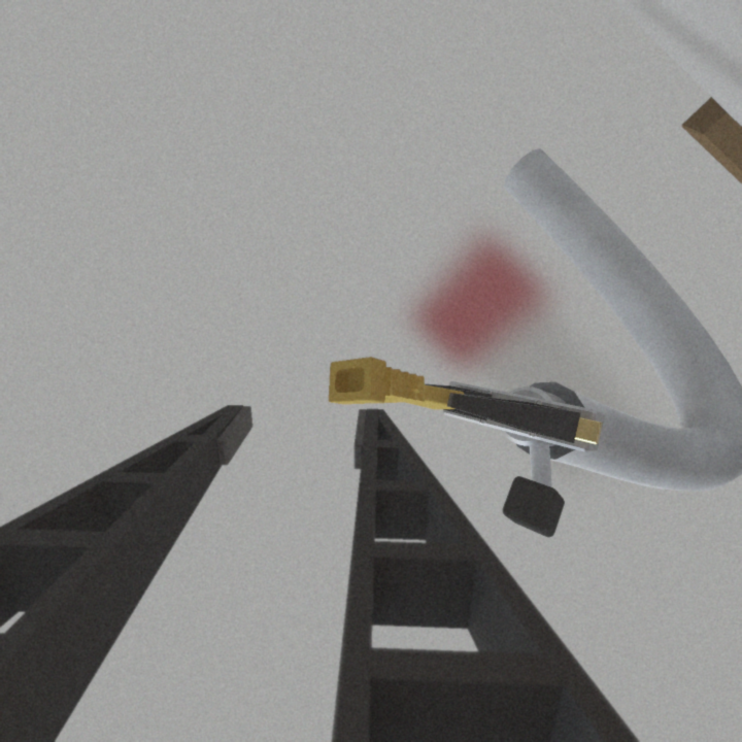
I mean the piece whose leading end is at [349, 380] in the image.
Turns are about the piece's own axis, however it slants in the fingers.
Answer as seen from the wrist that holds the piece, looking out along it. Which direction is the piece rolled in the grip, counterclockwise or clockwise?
clockwise

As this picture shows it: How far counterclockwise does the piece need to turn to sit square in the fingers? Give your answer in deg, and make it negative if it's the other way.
-14

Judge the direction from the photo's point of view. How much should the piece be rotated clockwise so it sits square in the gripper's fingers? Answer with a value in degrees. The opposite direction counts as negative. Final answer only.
14
